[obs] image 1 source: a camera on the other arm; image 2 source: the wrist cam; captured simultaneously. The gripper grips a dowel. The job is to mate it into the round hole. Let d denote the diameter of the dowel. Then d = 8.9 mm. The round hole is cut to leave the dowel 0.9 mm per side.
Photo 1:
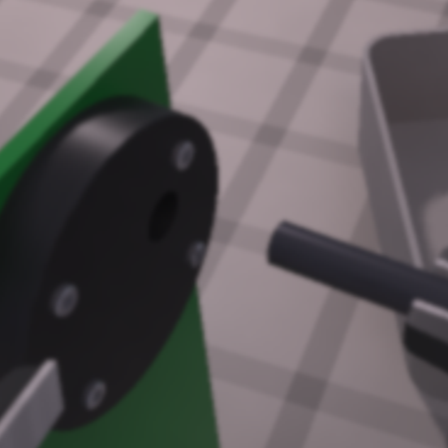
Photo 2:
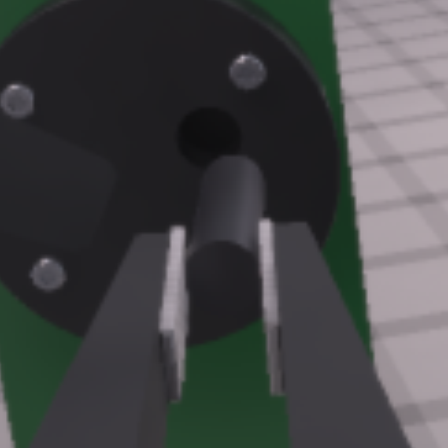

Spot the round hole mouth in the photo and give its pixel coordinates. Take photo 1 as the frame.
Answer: (163, 216)

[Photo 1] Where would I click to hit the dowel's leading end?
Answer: (278, 242)

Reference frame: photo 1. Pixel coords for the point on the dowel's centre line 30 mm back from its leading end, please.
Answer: (425, 296)

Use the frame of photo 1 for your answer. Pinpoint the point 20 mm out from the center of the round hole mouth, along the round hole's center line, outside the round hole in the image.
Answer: (253, 253)

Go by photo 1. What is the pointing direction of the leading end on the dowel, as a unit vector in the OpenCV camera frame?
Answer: [-0.88, -0.28, 0.39]

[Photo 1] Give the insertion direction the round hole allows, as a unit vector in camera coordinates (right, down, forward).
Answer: [-0.89, -0.32, 0.32]

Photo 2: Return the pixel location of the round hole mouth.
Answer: (208, 138)

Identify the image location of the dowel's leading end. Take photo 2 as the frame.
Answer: (233, 184)

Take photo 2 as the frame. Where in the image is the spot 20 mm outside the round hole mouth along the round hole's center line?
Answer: (206, 182)

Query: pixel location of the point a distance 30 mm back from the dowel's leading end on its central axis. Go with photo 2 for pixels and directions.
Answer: (225, 258)

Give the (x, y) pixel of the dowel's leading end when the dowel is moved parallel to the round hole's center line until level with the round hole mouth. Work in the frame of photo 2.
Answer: (232, 133)

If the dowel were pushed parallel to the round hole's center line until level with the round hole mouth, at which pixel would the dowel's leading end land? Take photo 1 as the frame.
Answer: (174, 201)

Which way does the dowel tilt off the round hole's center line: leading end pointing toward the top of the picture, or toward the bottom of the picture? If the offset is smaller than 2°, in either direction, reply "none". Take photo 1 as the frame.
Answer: none

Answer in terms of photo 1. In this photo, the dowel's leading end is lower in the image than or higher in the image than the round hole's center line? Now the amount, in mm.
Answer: Higher, 4 mm

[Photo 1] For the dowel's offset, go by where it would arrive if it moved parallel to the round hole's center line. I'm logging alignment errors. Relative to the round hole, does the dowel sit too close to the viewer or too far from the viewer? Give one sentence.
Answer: It sits too far from the viewer.

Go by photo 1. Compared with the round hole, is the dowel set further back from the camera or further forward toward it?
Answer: Further back

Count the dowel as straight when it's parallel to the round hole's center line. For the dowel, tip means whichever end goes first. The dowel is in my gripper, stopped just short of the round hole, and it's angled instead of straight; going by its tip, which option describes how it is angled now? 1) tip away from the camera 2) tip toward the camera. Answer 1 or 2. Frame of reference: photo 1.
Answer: 1

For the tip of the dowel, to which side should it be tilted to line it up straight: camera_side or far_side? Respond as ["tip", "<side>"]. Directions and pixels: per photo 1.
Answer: ["tip", "camera_side"]
